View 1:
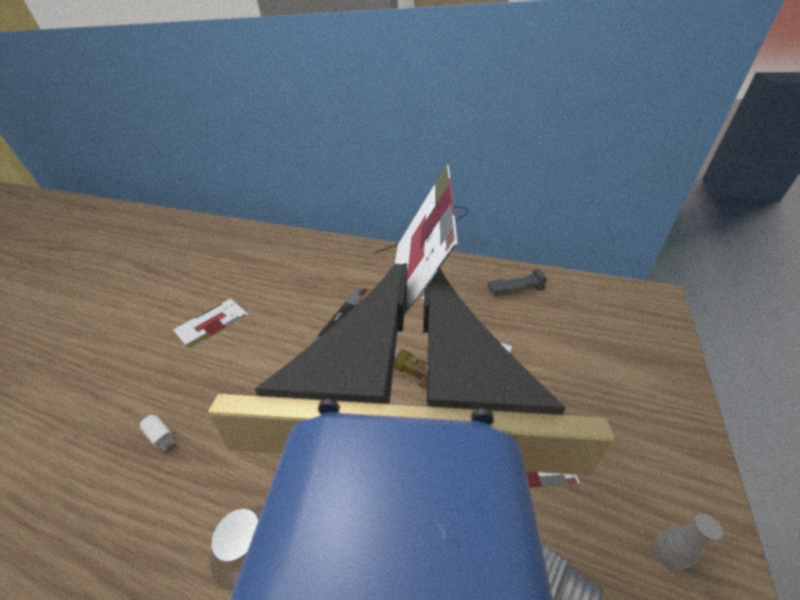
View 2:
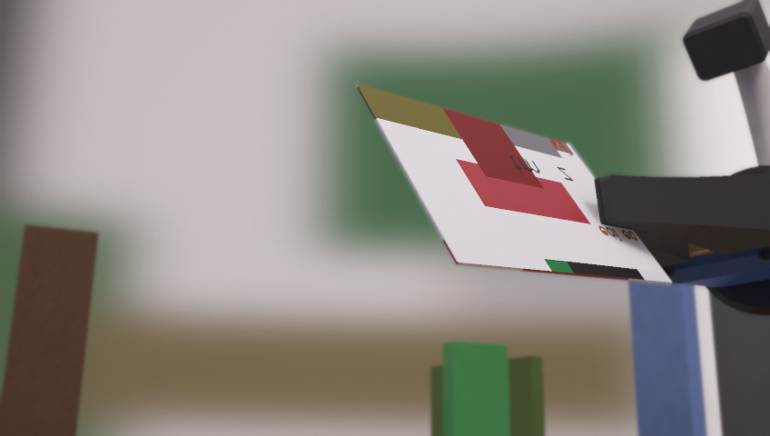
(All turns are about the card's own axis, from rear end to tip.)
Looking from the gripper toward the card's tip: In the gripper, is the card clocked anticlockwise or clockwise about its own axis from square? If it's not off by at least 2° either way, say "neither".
clockwise
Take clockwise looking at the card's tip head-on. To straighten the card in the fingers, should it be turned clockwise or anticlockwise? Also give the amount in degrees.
clockwise, 28.3°
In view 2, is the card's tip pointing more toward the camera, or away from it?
toward
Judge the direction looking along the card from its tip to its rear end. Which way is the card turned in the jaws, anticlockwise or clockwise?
anticlockwise
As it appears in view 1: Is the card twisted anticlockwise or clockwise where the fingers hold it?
clockwise
